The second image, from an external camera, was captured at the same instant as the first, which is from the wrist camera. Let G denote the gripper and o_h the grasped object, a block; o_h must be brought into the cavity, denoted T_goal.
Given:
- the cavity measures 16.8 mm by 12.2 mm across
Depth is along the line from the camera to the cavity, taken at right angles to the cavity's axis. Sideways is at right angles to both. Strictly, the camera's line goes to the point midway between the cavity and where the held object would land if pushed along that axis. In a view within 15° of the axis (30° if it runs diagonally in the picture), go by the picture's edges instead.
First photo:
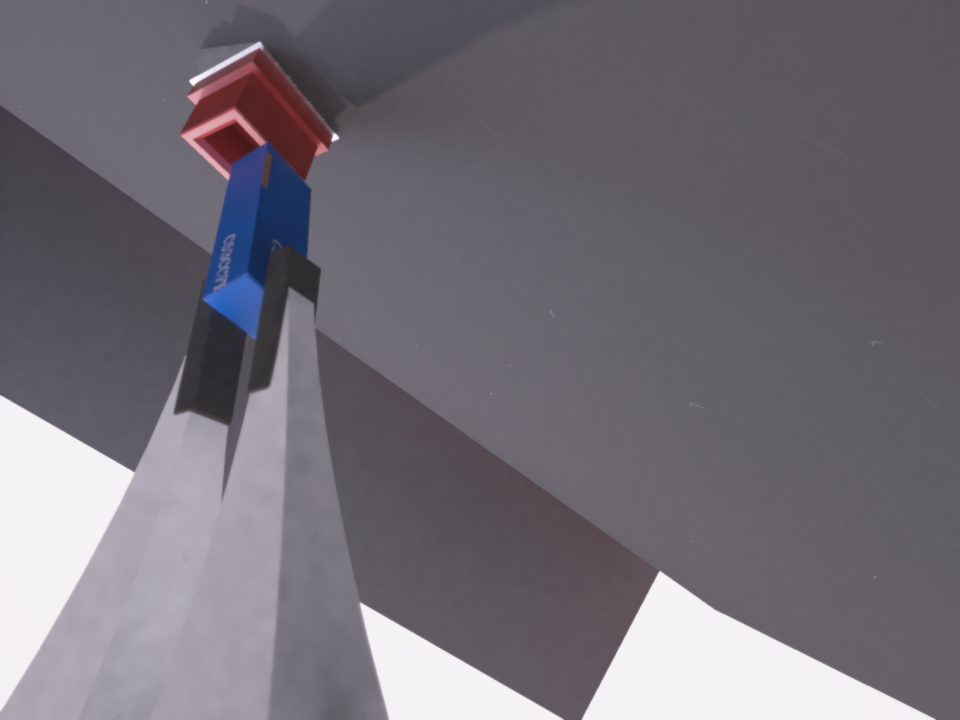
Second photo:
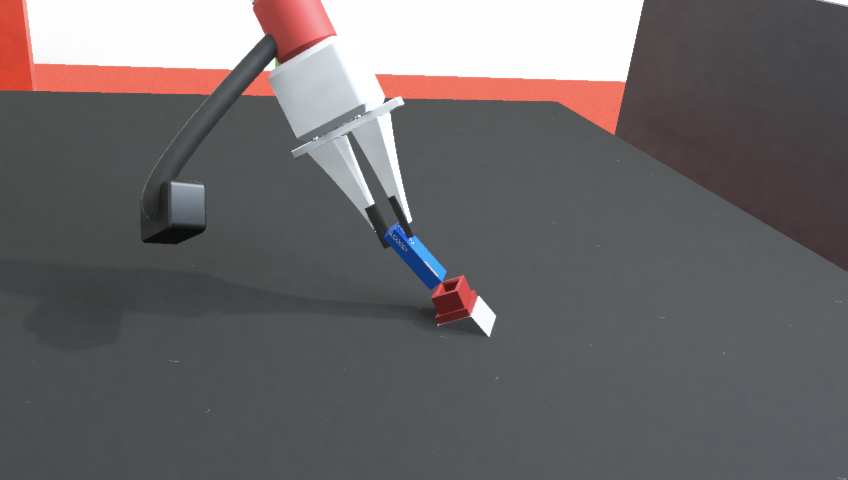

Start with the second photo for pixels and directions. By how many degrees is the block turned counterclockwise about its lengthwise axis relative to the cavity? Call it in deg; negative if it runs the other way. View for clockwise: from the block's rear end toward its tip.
0
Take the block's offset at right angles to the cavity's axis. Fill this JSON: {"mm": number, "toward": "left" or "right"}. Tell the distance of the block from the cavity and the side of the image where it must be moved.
{"mm": 4.2, "toward": "right"}
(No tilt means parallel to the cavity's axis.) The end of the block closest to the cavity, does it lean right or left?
It leans right.
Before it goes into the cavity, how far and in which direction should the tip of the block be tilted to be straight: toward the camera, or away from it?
5° away from the camera
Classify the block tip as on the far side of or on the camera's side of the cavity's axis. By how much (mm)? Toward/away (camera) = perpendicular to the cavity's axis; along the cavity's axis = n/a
7.2 mm to the far side
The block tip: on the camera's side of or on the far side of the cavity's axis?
far side
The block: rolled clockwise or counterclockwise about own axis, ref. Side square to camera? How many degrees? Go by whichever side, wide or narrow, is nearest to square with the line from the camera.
27 degrees clockwise
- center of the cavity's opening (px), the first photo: (243, 159)
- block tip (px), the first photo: (272, 176)
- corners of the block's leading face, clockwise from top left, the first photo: (232, 163), (268, 140), (311, 188), (277, 209)
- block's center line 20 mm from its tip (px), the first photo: (266, 224)
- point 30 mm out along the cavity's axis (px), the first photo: (201, 248)
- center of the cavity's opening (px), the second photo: (447, 286)
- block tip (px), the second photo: (438, 281)
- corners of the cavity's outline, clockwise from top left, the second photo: (442, 283), (458, 278), (453, 289), (436, 294)
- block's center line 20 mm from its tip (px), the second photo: (419, 259)
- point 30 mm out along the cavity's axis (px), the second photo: (430, 247)
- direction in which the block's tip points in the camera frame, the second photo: [0.65, 0.74, 0.18]
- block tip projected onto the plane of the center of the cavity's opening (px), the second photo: (440, 285)
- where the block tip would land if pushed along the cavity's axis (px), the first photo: (277, 166)
